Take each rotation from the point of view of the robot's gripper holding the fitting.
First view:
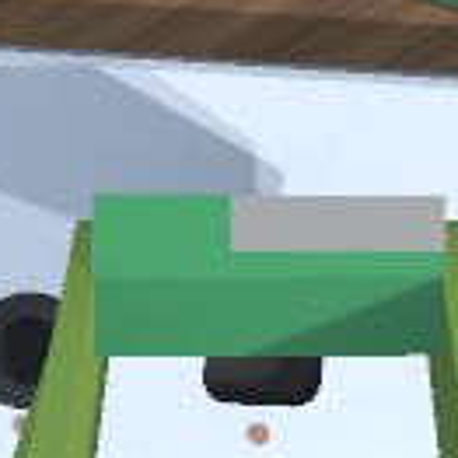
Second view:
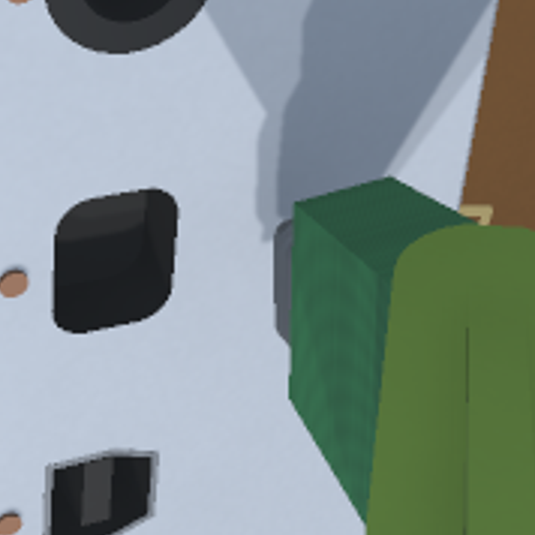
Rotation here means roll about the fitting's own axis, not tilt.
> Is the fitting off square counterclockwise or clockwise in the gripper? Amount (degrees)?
0°

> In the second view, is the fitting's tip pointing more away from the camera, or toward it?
away
